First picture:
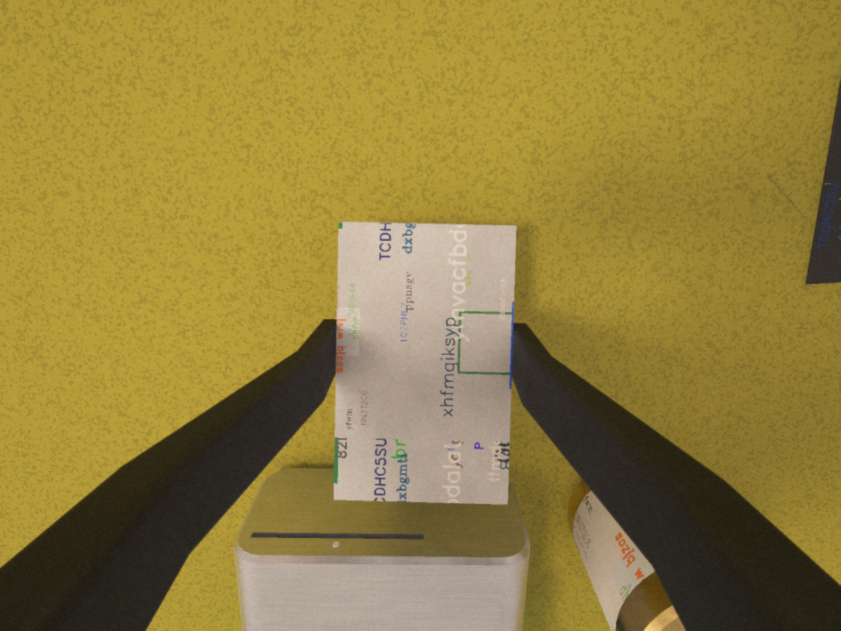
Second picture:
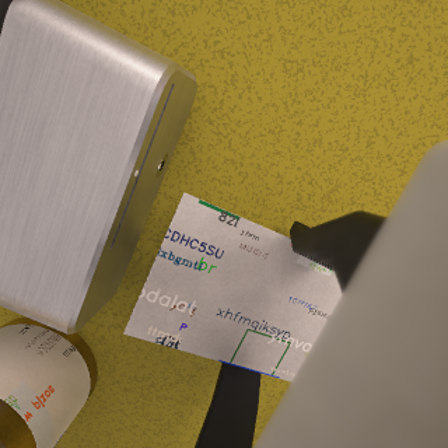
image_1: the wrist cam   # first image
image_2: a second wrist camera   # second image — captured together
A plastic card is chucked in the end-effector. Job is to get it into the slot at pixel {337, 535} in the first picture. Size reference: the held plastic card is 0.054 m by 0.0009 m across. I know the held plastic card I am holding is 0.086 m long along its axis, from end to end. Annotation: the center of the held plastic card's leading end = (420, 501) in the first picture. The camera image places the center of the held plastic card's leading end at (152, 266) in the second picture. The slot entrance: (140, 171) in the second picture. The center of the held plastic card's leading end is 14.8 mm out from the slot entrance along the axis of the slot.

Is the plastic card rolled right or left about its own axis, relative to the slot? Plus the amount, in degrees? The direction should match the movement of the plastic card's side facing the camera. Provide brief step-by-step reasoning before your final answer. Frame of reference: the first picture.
Across its leading end, its midline runs from (338, 499) to (503, 504)
Matched to the slot, that would run from (338, 500) to (502, 503)
So it's rolled about 1° left
=> left, 1°

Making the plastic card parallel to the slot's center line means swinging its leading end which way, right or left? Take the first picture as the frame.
right

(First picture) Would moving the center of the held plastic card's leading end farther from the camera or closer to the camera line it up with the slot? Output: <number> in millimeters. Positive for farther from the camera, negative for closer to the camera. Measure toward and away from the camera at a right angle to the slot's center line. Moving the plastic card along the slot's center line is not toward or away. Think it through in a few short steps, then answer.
The first picture: leading end at (420, 501), slot at (337, 535)
The second picture: leading end at (152, 266), slot at (140, 171)
Let g be the gap along the axis, d the offset away from the first picture's camera, and s the offset to the right in the first picture
s ≈ 26.2 mm
In the first picture it looks 7.1 mm out along the axis: 0.77 g + 0.64 d - 0.06 s = 7.1
In the second picture it looks 15.2 mm out along the axis: 0.97 g + 0.22 d + 0.07 s = 15.2
Solving: g = 14.7 mm, d = -4.2 mm
=> +4.2

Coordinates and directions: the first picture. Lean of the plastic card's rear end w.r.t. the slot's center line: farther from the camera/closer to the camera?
farther
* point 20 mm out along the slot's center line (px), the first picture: (335, 482)
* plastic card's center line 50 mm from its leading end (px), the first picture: (424, 341)
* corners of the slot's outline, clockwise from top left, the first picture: (252, 532), (423, 534), (423, 539), (250, 537)
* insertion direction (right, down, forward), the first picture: [-0.02, 0.96, 0.29]
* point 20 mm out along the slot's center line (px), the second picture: (199, 200)
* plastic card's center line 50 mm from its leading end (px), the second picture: (282, 312)
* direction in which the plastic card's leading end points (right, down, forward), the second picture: [-0.87, -0.33, -0.38]
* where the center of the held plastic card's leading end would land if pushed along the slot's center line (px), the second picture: (109, 247)
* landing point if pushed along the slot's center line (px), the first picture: (419, 541)
